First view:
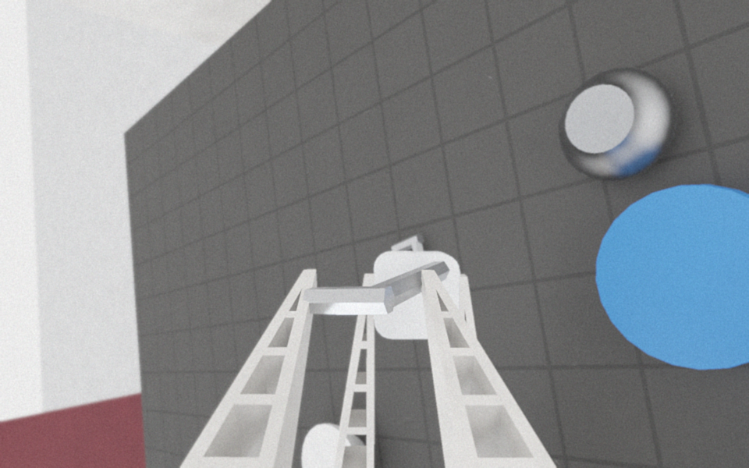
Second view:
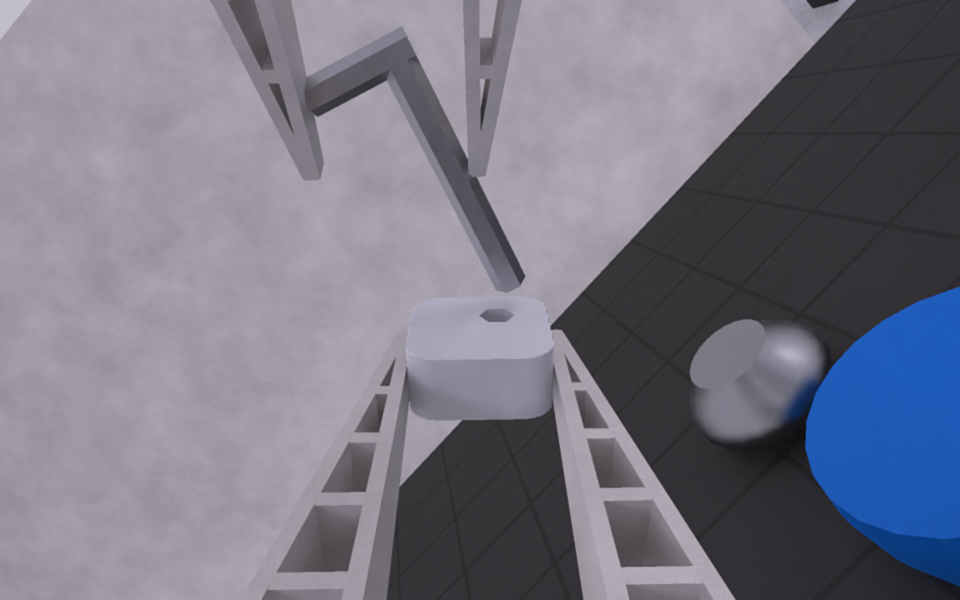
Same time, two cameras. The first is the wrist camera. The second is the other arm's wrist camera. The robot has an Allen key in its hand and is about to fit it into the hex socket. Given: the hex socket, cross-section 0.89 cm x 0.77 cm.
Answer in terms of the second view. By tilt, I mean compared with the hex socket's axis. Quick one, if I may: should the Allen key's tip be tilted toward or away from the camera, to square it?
Toward
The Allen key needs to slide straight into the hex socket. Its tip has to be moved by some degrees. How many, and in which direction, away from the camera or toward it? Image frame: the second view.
4 degrees, toward the camera.
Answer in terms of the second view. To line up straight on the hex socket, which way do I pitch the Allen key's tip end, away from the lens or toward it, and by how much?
Toward the lens, 4°
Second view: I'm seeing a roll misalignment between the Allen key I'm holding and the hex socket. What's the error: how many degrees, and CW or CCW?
5° CCW
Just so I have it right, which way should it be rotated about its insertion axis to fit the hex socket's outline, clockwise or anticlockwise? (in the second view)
Clockwise
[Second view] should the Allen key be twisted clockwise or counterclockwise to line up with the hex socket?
clockwise
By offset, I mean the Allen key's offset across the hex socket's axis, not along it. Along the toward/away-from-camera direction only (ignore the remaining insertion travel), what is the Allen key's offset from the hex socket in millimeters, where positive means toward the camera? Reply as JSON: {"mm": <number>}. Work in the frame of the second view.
{"mm": -6.1}
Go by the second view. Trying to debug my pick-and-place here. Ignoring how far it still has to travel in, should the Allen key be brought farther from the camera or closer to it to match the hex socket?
Closer
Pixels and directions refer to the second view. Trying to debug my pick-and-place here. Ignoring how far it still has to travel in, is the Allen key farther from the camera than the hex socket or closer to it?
Farther
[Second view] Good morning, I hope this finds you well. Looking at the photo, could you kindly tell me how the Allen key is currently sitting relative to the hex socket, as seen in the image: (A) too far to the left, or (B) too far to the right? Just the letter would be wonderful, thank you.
B
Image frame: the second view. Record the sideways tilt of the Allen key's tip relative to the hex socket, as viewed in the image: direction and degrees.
Right, 24°
